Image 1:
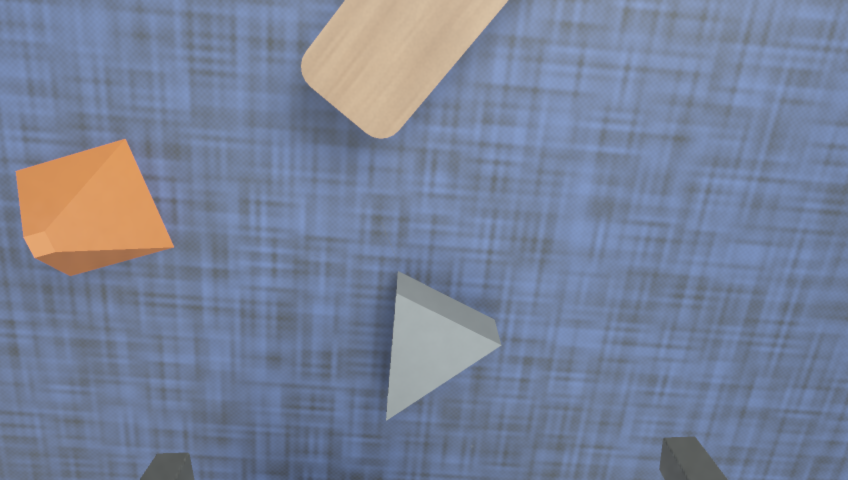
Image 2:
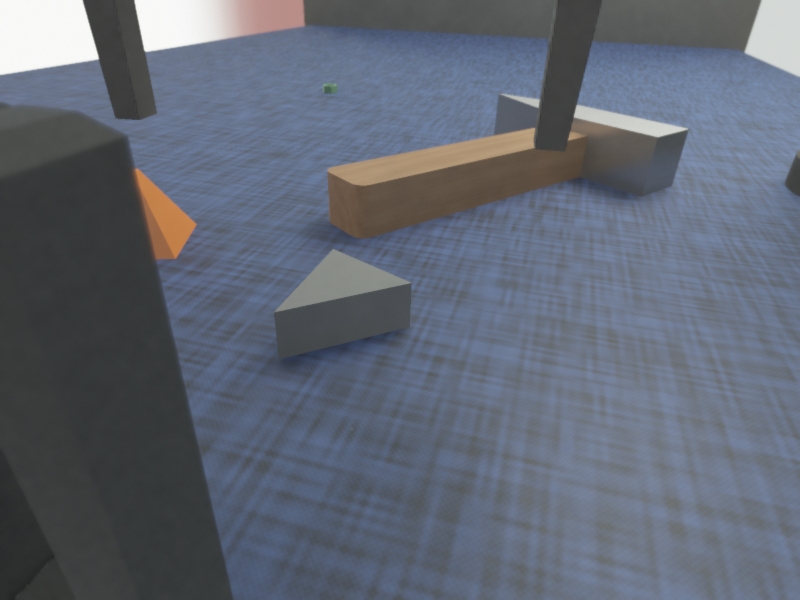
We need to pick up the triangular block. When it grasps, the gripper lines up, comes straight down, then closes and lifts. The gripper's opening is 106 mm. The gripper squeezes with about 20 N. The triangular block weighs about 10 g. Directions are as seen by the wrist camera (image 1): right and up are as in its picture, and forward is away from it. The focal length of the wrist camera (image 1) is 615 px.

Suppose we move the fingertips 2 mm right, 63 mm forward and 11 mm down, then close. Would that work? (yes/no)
no

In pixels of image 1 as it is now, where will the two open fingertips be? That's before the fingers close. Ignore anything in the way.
[271, 432] and [594, 421]
